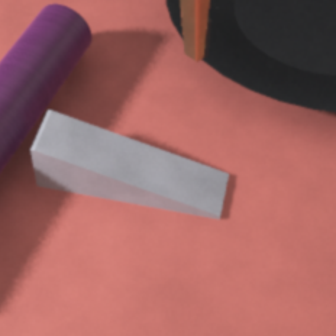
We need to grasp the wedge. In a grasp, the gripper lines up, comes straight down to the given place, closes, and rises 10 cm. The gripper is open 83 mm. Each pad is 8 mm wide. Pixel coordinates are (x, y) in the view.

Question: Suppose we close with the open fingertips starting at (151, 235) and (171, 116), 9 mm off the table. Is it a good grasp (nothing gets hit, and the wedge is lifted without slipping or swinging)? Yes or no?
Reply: Yes
